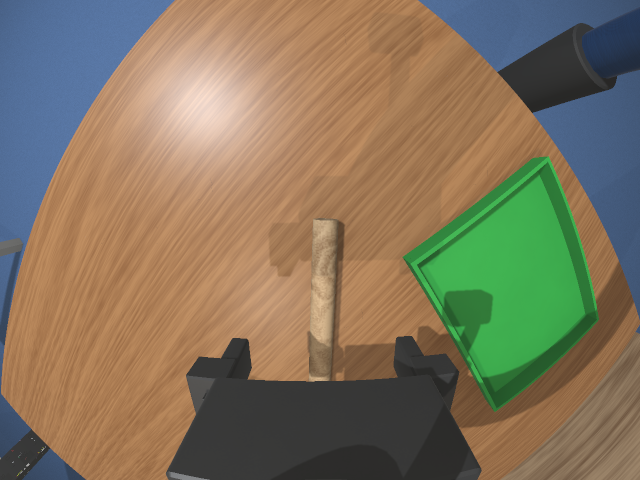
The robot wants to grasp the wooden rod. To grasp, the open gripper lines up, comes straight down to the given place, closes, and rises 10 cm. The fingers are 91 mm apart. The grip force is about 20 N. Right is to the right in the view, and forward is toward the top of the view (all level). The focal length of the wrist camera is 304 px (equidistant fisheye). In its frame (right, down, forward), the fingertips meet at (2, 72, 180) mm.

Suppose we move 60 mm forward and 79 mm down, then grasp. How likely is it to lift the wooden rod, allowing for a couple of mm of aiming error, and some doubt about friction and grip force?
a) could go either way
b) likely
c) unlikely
a

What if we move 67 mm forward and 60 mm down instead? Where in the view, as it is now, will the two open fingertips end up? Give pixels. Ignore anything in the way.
(262, 235) and (381, 233)

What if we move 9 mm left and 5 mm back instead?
(238, 359) and (380, 359)

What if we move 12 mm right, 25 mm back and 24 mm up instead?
(266, 409) and (417, 404)

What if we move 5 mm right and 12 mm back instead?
(259, 369) and (399, 367)
